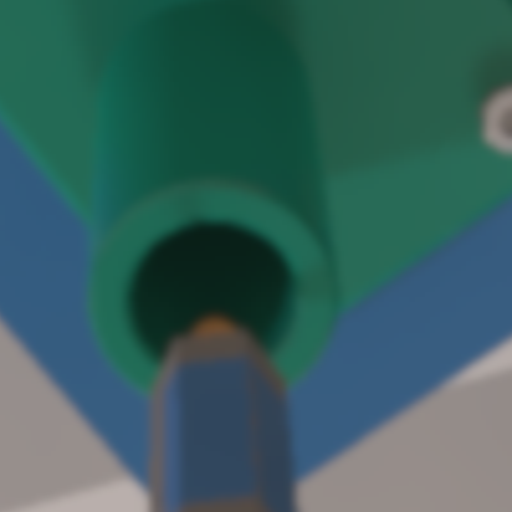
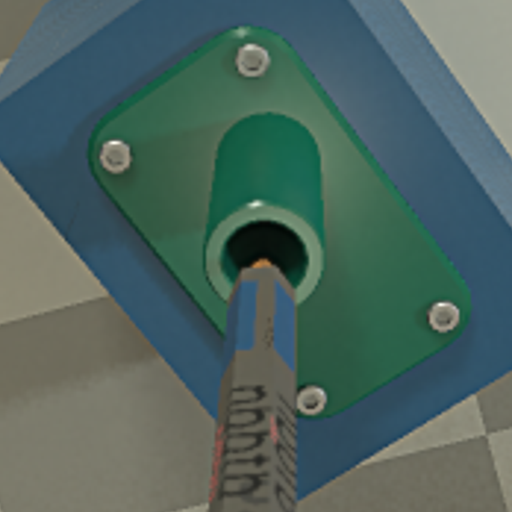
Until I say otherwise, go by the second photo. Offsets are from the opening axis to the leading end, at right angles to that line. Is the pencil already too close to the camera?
Yes

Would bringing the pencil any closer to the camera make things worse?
Yes

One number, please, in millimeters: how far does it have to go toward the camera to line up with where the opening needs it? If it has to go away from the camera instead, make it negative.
-1 mm
